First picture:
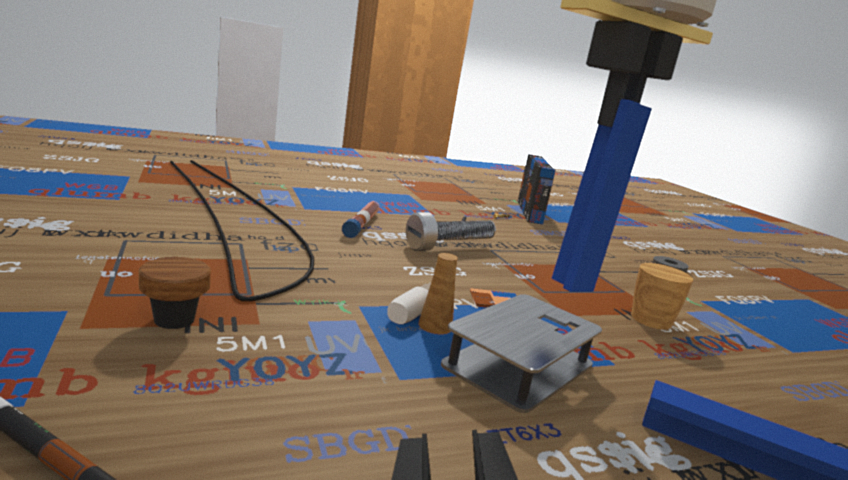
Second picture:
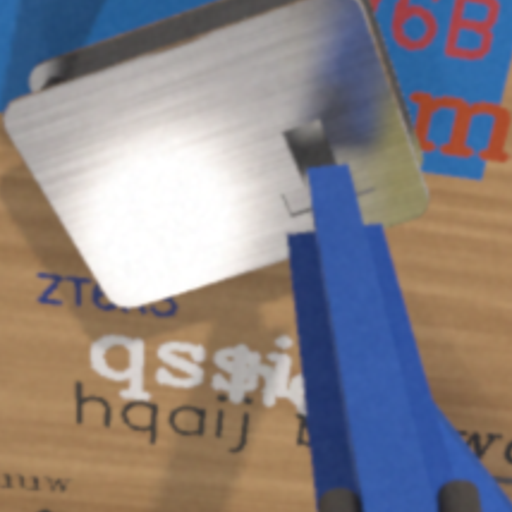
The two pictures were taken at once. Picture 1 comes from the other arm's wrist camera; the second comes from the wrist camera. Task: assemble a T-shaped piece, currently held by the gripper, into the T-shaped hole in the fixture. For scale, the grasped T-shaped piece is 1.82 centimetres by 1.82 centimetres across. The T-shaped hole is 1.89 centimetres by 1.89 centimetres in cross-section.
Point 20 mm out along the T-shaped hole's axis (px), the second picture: (314, 212)
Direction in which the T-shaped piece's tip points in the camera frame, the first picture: [-0.23, 0.95, 0.23]
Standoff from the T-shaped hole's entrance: 21.0 mm
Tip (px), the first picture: (568, 285)
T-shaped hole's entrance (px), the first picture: (556, 322)
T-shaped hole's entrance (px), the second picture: (317, 166)
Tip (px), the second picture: (332, 209)
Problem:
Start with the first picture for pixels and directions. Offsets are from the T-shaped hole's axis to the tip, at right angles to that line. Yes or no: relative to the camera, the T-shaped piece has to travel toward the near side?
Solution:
Yes
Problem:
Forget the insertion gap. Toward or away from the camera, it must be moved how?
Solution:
Toward the camera
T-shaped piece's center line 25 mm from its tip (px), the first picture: (582, 240)
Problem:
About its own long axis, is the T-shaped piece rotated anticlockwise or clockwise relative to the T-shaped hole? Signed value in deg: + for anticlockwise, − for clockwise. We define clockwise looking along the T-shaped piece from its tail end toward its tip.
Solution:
-15
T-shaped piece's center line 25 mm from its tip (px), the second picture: (345, 277)
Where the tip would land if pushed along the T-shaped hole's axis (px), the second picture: (332, 161)
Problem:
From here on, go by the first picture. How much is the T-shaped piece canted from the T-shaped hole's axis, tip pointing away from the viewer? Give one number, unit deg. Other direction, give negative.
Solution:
-5
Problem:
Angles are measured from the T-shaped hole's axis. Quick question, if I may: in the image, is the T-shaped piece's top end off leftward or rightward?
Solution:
It is off 3° rightward.
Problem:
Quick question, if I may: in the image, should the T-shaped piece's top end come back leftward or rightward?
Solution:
It should come back 3° leftward.
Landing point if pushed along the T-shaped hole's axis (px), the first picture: (559, 321)
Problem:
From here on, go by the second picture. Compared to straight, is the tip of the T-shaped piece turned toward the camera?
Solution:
No
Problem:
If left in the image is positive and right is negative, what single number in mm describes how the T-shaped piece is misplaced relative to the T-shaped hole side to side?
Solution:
-3.2 mm
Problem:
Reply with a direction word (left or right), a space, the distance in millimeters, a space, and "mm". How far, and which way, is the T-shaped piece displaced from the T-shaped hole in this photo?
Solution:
right 3.2 mm
